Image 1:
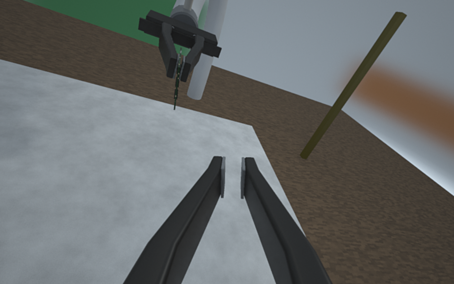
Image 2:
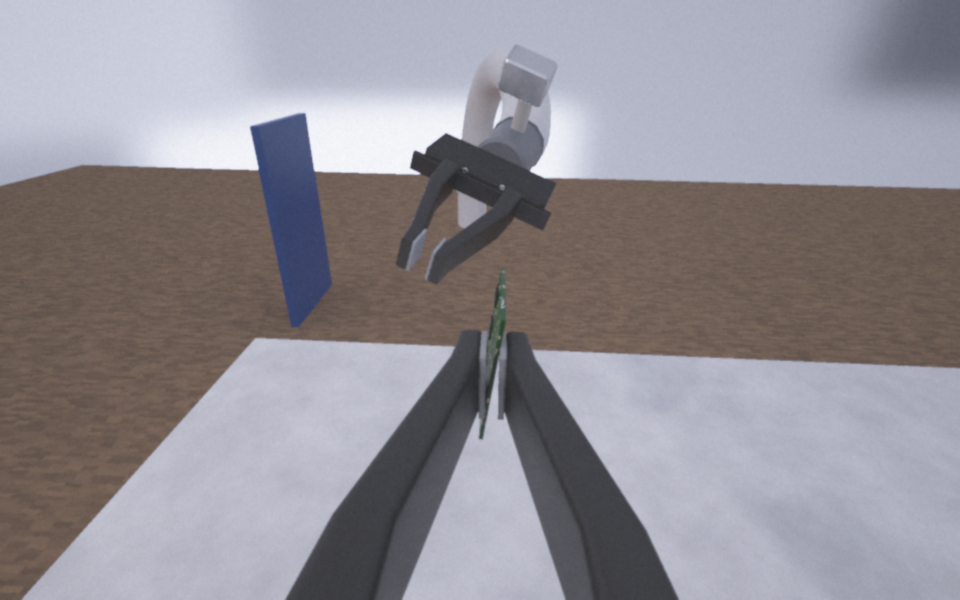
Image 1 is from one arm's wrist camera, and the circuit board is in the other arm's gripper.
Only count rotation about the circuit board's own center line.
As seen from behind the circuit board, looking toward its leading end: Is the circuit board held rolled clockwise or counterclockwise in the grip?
Clockwise
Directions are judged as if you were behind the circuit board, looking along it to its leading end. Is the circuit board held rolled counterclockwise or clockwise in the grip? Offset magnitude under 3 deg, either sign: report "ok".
Clockwise
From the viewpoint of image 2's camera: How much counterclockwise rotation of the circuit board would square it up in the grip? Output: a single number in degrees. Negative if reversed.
+8
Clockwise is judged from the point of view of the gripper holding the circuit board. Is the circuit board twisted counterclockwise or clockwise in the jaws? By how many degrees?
8 deg clockwise
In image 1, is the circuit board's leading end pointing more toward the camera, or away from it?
Toward
